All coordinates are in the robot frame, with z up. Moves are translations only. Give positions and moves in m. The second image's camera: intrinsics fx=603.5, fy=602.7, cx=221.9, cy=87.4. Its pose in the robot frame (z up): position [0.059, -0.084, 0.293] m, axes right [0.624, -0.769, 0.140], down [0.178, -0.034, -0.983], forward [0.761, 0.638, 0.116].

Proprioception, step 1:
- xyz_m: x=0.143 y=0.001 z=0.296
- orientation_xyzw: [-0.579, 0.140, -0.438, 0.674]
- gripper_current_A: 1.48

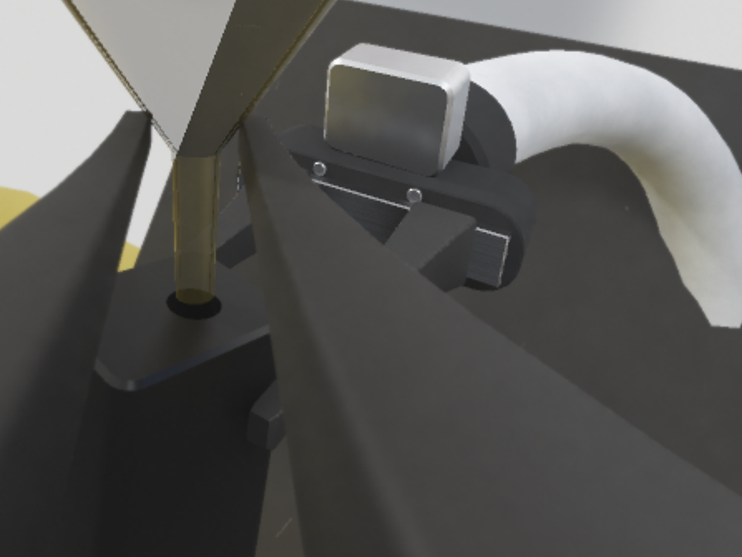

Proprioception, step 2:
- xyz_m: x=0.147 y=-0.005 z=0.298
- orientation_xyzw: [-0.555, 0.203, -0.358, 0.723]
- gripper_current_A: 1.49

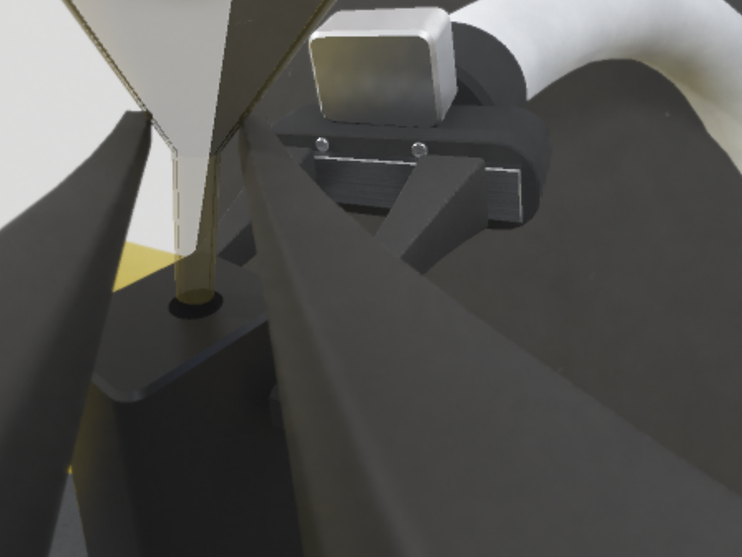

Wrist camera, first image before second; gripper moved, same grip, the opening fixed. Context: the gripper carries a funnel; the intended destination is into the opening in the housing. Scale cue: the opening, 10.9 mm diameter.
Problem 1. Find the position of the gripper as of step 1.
x=0.143 y=0.001 z=0.296
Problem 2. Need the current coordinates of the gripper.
x=0.147 y=-0.005 z=0.298
